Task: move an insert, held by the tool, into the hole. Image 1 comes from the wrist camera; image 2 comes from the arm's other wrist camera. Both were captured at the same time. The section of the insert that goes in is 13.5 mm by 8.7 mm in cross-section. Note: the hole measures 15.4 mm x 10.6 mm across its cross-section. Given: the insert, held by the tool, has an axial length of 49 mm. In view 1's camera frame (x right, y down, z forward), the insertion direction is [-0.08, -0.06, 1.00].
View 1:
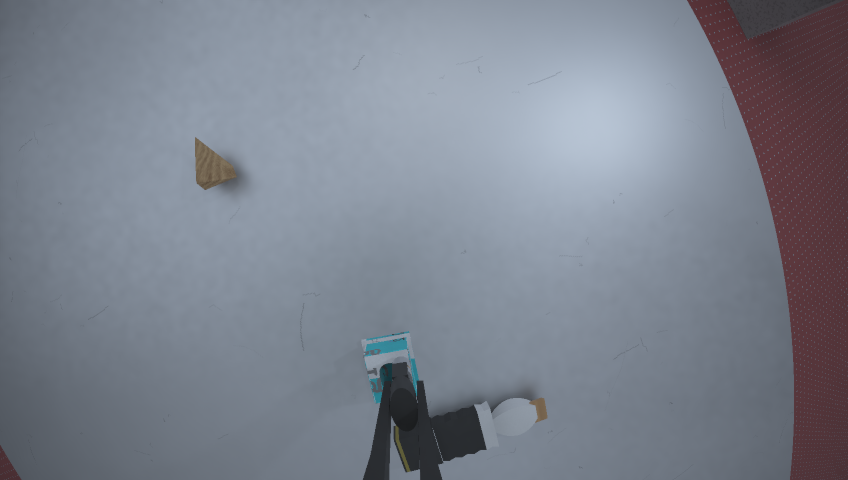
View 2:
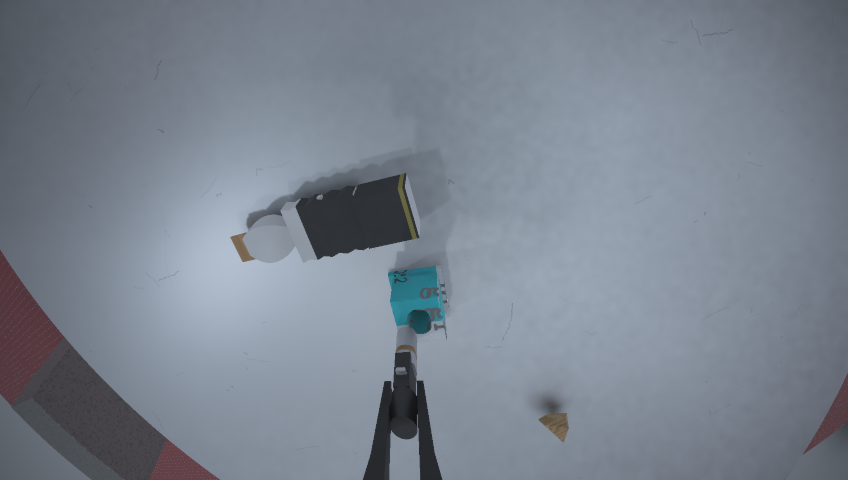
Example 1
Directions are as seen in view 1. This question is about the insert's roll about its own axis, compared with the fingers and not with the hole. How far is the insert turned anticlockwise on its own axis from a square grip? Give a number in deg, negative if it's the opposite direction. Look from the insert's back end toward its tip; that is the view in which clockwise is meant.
7
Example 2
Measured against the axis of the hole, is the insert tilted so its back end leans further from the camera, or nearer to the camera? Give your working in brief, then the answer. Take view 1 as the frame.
If it were straight, the insert would be seen about 22° from end-on
It's seen about 18° from end-on
Its back end leans 22 - 18 = 4° nearer to the camera, so its tip points further from the camera
=> Nearer
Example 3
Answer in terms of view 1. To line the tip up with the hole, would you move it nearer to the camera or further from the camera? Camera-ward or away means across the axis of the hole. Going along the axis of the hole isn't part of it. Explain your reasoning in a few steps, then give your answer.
View 1: tip at (402, 368), hole at (390, 377)
View 2: tip at (407, 336), hole at (419, 322)
Let g be the gap along the axis, d the offset away from view 1's camera, and s the offset to the right in view 1
s ≈ 5.6 mm
In view 1 it looks -4.0 mm out along the axis: 0.39 g + 0.92 d - 0.03 s = -4.0
In view 2 it looks 6.8 mm out along the axis: 0.66 g - 0.75 d + 0.01 s = 6.8
Solving: g = 3.7 mm, d = -5.7 mm
=> Further
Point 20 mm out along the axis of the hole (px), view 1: (390, 394)
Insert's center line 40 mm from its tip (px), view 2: (404, 408)
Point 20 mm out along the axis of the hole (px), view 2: (418, 352)
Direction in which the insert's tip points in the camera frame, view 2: [0.00, -0.54, 0.84]
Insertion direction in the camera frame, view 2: [0.01, -0.49, 0.87]
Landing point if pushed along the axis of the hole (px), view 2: (407, 331)
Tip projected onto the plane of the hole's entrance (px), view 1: (401, 366)
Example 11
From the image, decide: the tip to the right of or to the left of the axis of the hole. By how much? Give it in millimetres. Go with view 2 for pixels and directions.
Left, 5.4 mm
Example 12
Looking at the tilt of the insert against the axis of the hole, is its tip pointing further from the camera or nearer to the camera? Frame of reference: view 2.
Nearer
